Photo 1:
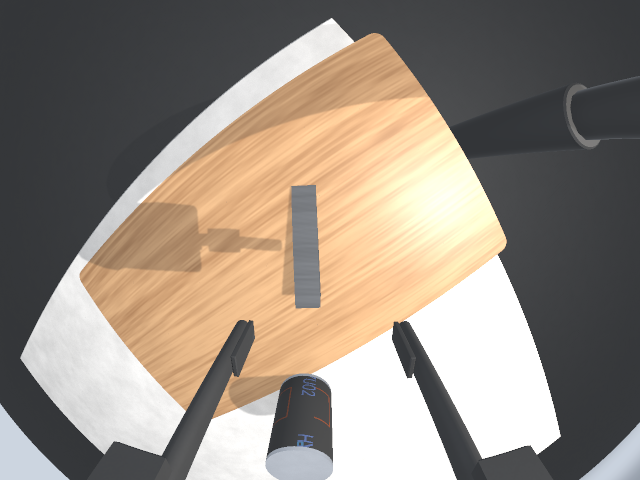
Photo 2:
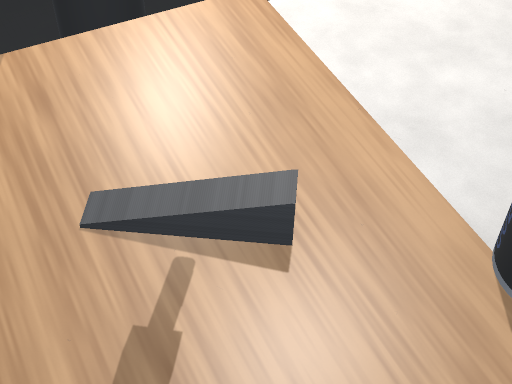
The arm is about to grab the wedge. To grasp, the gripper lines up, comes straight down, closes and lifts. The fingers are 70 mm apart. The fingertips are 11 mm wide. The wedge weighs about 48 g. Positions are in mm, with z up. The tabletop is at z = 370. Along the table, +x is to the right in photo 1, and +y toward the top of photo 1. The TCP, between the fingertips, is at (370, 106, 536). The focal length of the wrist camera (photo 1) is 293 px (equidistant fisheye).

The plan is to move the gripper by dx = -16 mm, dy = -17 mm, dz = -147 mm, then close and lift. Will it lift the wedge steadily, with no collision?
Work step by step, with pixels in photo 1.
Open fingertips: (273, 272) and (343, 273)
Their height above the table: 19 mm
Way in: clear.
The fingers overlap it by 8 mm from their tips.
Width at the pads: 24 mm
Once gripped, the pads press on it head-on.
Weight: about 48 g
Center of mass: (306, 260), 11 mm horizontally from the middle of where it's gripped
The pads can hold that.
Answer: Yes

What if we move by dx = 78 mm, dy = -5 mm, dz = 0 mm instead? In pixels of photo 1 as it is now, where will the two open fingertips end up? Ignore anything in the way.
(405, 336) and (515, 326)

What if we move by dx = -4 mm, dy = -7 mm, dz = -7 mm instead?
(250, 333) and (381, 335)

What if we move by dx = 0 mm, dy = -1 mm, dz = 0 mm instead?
(254, 331) and (392, 332)

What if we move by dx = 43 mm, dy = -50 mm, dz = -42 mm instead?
(334, 362) and (429, 357)

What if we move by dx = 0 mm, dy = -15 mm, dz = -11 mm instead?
(260, 342) and (385, 343)

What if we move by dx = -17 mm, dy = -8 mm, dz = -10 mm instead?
(229, 331) and (356, 335)

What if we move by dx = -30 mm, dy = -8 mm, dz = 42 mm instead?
(170, 384) and (336, 399)

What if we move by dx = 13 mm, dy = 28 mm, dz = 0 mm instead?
(276, 277) and (422, 277)
